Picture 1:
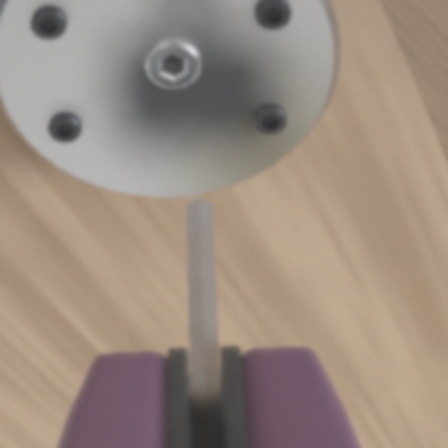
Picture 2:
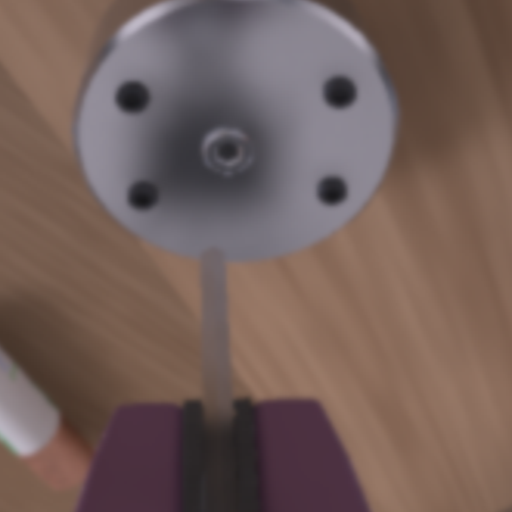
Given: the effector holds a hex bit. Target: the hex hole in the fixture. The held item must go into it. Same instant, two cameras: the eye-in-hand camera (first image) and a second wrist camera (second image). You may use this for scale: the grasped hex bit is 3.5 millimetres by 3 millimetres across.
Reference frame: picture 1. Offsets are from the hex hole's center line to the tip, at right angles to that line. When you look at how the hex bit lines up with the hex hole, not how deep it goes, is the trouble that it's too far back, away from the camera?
Yes

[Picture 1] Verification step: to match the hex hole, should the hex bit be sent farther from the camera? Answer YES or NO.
NO

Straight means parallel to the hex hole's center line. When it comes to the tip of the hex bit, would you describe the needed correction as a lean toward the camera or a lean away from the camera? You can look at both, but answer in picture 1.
Away

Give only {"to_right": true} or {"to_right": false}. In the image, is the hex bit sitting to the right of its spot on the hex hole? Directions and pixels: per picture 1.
{"to_right": true}

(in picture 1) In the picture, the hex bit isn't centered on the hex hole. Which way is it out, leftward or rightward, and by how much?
Rightward, 3.0 mm
